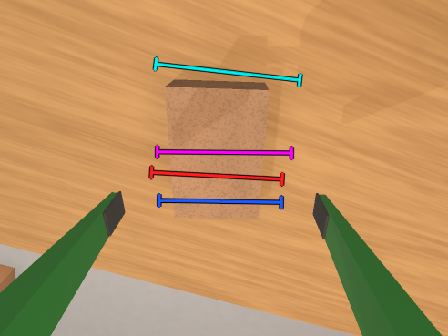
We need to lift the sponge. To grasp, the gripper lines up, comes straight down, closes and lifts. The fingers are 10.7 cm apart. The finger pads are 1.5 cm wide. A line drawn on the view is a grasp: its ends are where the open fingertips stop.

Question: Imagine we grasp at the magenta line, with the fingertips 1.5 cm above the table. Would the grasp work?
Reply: Yes
